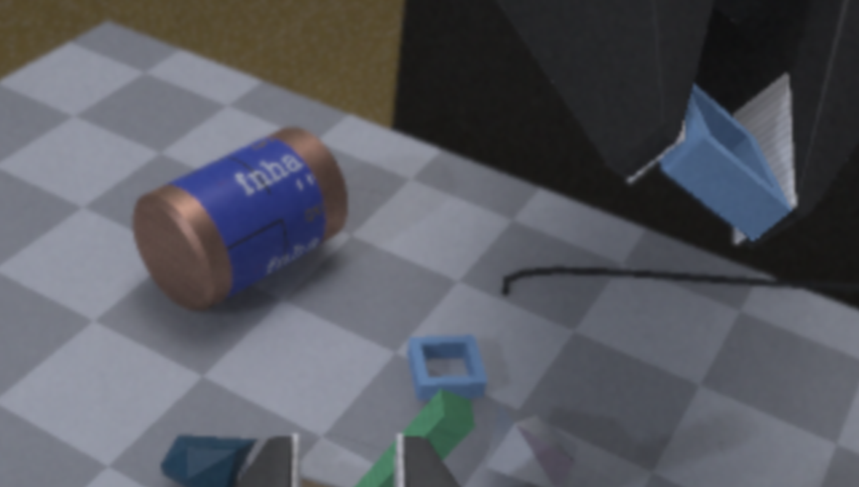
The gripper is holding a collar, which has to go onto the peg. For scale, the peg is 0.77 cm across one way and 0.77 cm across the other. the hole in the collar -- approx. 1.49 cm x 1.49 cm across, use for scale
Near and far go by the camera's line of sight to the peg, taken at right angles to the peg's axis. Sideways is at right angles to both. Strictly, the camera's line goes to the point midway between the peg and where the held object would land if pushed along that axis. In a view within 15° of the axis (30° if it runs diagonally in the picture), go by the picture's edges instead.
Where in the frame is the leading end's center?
[693, 169]
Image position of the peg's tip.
[457, 407]
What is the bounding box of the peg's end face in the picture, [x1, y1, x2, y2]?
[440, 388, 475, 427]
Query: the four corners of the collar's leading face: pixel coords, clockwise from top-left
[634, 96], [719, 166], [754, 243], [662, 171]
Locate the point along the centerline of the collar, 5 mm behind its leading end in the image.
[719, 145]
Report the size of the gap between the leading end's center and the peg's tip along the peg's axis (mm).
65.8 mm
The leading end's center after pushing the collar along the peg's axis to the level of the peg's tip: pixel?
[459, 418]
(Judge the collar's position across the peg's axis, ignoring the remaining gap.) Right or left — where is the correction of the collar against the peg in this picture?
Left
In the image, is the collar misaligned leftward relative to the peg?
No
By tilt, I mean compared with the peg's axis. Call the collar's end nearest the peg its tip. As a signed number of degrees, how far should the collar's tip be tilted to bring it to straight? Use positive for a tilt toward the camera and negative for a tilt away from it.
-4°
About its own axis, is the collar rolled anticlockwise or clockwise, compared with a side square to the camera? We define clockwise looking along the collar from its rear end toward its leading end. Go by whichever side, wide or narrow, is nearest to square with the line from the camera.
anticlockwise
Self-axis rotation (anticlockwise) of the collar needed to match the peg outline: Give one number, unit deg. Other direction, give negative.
2
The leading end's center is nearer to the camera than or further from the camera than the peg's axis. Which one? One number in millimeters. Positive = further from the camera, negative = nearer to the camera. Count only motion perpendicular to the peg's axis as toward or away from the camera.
-2.6
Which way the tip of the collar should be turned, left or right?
It should be turned to the right.
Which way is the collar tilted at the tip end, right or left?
Left
